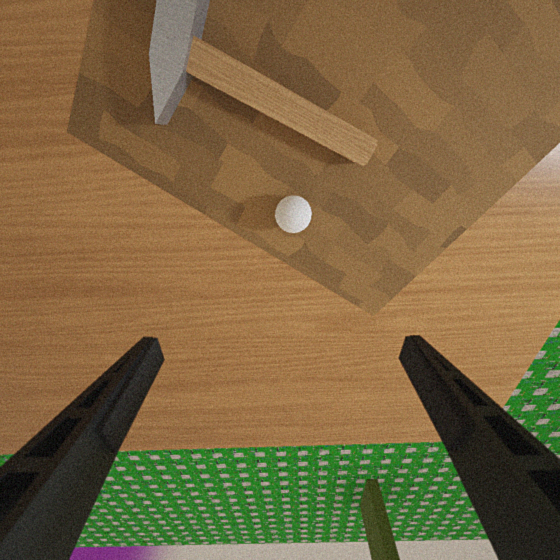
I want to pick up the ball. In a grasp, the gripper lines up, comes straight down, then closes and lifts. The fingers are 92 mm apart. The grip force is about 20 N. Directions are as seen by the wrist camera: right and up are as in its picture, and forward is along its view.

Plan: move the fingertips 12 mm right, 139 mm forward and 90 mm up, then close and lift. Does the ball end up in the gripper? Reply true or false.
true

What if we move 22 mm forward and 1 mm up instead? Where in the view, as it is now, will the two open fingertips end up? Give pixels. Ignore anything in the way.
[183, 332] and [378, 331]

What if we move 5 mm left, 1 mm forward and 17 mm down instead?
[149, 390] and [386, 389]

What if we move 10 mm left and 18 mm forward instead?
[158, 337] and [360, 336]

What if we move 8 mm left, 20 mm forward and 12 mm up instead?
[164, 311] and [363, 310]
